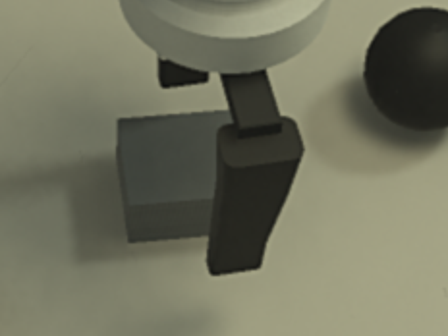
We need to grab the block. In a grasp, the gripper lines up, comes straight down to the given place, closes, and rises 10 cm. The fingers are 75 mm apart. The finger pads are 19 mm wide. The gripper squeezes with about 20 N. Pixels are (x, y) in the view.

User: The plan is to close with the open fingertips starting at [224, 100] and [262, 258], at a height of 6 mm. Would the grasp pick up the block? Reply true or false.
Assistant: true
